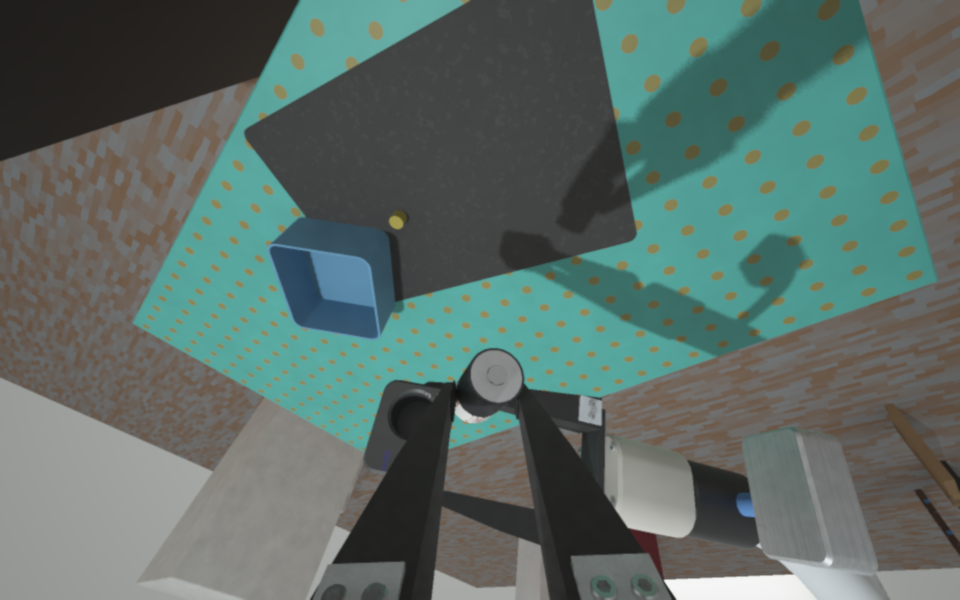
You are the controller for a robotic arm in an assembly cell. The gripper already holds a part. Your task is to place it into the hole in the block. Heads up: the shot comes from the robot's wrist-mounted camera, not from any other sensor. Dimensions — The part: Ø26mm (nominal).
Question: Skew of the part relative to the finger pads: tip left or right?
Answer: left
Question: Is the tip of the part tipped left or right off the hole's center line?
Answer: left
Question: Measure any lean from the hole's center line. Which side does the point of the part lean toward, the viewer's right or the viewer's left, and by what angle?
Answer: The viewer's left, 11.9°
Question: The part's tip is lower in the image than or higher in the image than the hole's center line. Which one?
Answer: higher
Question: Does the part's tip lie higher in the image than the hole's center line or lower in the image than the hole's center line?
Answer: higher
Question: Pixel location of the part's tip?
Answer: (473, 399)
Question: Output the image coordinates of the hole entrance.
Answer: (412, 414)
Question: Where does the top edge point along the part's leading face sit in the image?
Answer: (473, 376)
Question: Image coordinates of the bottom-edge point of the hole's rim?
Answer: (410, 437)
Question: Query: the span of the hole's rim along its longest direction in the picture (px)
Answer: 48 px
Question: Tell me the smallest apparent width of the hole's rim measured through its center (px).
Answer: 43 px
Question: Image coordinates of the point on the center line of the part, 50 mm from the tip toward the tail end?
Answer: (496, 375)
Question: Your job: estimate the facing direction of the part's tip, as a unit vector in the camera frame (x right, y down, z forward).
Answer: [-0.22, 0.44, 0.87]
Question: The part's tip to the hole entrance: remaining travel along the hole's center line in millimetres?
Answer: Can't tell exactly from nearly end-on: probably 3 to 27 mm. A look from the side would help.
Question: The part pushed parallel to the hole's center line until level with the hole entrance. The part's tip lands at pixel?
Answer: (473, 405)
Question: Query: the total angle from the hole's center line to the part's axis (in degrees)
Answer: 12.0 deg
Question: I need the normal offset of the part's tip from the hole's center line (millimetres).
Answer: 36 mm
